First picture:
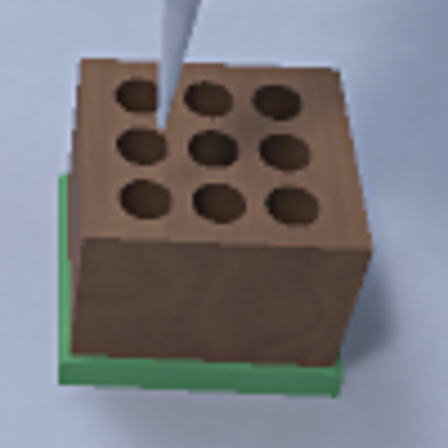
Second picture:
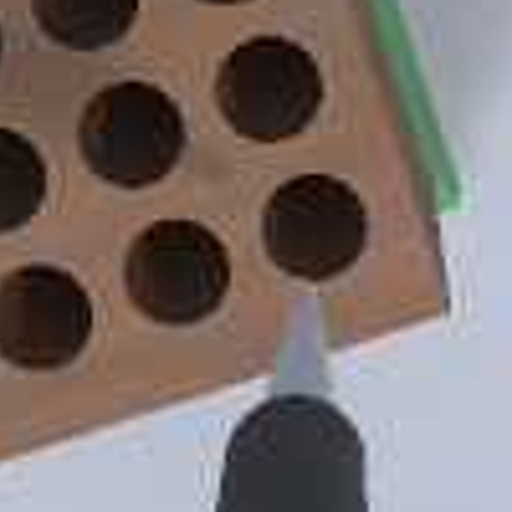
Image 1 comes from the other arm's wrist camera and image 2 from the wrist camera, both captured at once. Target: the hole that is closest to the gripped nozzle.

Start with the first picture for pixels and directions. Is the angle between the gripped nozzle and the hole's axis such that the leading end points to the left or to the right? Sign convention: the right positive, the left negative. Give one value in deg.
0
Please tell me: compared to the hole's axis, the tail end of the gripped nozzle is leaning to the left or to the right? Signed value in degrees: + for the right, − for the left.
0
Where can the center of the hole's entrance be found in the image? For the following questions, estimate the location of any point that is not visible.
(145, 199)
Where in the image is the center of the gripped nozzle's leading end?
(161, 126)
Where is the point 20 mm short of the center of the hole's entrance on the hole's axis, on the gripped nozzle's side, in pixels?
(155, 136)
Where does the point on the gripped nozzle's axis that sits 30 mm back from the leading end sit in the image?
(178, 17)
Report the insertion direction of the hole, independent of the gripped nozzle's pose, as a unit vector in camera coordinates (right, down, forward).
[-0.01, 0.69, 0.72]
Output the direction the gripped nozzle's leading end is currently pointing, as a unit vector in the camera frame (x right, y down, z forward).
[-0.01, 0.69, 0.72]
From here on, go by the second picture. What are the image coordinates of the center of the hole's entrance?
(314, 227)
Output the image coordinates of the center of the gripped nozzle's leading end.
(308, 292)
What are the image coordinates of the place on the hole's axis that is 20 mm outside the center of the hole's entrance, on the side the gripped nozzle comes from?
(309, 288)
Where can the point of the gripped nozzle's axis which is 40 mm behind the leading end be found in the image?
(295, 467)
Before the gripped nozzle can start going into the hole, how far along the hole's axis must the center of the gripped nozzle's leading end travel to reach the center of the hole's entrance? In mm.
23 mm
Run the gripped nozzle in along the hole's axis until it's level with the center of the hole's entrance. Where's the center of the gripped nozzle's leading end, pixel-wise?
(314, 220)
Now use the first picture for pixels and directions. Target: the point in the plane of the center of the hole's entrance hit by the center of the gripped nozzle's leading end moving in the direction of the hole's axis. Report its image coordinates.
(148, 200)
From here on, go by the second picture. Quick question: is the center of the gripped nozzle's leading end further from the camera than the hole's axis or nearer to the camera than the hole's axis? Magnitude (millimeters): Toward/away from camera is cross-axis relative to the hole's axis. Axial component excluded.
Nearer, 1 mm
